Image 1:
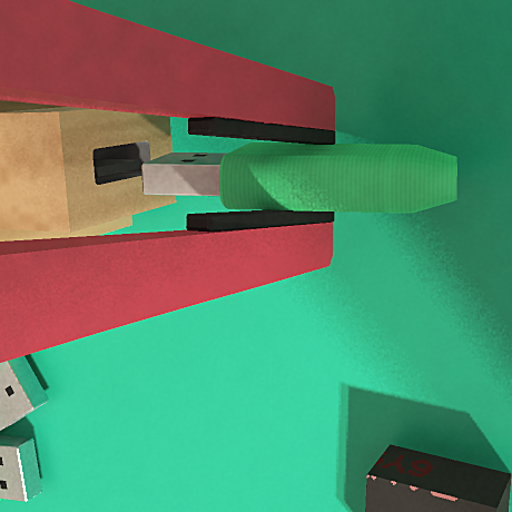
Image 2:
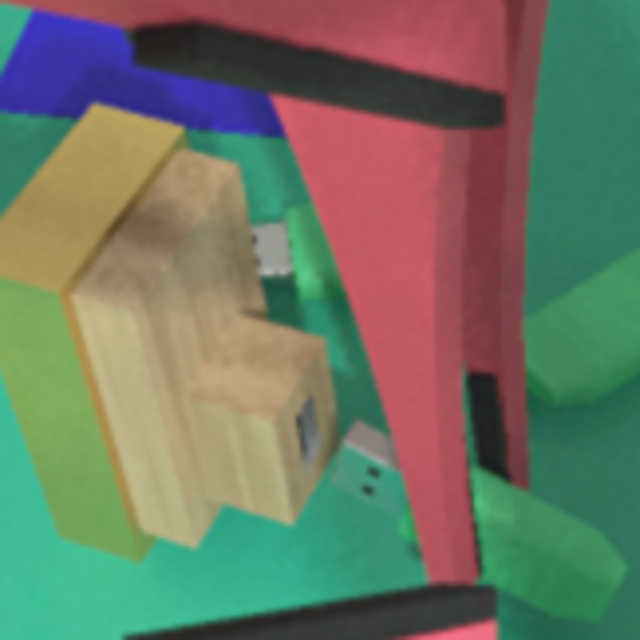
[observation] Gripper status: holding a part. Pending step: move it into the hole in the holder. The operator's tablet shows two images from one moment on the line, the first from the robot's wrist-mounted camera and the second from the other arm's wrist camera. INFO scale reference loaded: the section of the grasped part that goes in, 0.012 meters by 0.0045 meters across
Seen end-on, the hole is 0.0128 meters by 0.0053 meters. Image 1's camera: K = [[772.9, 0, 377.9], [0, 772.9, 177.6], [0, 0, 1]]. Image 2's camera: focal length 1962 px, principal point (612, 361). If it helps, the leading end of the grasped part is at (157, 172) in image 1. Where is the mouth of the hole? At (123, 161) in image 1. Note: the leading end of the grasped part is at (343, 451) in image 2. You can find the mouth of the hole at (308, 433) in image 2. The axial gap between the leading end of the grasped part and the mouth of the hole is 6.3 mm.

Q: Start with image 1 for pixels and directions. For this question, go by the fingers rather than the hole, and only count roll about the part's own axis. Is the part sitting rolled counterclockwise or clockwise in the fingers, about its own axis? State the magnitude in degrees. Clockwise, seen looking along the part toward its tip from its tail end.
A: 10° counterclockwise

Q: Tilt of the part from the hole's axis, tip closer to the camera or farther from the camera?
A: Closer

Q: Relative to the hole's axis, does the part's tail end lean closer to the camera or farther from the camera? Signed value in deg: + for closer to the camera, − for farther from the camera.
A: -16

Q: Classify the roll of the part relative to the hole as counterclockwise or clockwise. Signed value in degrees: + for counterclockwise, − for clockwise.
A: 1

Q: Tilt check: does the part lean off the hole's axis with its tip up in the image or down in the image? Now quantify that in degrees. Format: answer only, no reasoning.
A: 0°

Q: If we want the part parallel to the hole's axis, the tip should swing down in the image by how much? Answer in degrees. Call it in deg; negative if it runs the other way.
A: 0

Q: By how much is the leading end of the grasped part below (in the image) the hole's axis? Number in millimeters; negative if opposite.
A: 1.5

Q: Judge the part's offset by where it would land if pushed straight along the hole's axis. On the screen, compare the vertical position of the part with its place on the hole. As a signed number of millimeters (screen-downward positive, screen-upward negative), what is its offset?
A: +1.5 mm
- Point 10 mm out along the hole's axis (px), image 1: (179, 162)
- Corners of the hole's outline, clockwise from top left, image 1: (92, 149), (149, 140), (151, 173), (95, 185)
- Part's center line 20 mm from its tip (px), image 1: (290, 174)
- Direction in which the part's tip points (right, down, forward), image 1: [-1.00, -0.02, 0.09]
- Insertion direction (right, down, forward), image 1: [-0.93, -0.02, 0.37]
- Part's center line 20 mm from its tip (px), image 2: (465, 515)
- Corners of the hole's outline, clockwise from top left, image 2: (311, 392), (321, 446), (305, 473), (295, 418)
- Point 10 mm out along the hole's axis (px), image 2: (371, 452)
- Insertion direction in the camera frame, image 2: [-0.94, -0.27, 0.22]
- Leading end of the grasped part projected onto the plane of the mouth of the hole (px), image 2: (304, 439)
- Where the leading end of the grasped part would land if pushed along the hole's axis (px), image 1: (123, 171)
